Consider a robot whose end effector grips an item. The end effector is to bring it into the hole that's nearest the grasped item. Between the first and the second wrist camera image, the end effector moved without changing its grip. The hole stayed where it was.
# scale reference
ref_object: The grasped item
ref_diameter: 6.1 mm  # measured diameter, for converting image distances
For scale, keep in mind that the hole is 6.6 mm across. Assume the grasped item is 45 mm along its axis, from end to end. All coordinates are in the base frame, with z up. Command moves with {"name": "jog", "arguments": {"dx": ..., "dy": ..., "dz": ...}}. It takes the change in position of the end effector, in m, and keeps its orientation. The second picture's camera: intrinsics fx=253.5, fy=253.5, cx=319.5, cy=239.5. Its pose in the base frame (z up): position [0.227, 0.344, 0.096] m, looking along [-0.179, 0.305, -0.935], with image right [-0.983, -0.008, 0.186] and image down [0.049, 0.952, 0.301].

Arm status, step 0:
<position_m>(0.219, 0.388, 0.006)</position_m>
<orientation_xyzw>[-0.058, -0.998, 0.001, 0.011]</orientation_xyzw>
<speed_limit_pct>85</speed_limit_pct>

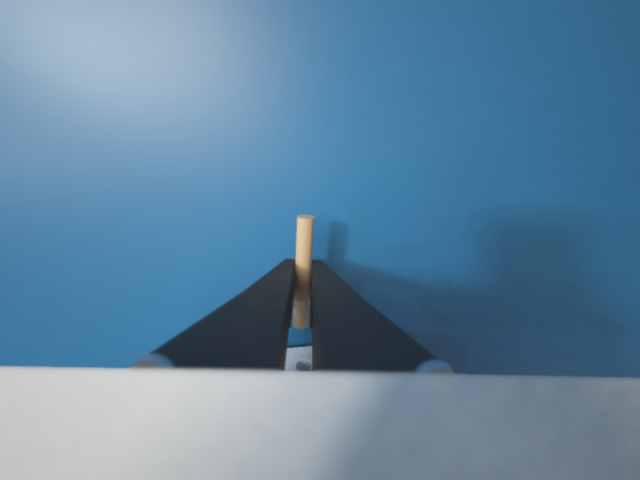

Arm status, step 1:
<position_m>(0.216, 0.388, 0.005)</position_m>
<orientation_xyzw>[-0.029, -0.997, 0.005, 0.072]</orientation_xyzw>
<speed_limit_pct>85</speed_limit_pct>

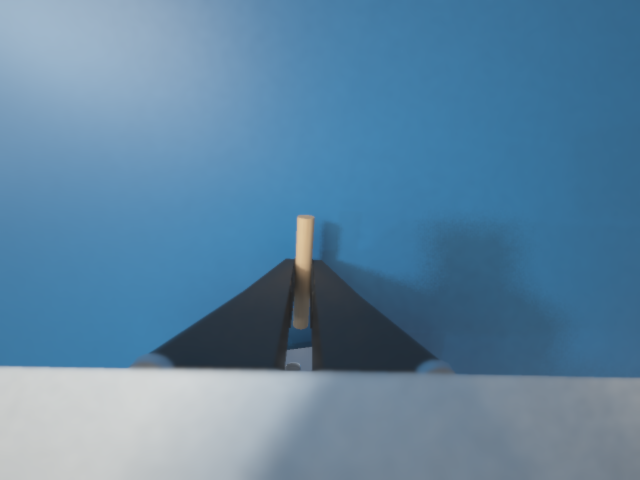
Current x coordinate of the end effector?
0.216 m
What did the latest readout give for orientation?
[-0.029, -0.997, 0.005, 0.072]
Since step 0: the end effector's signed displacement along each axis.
(-0.003, 0.000, -0.001)
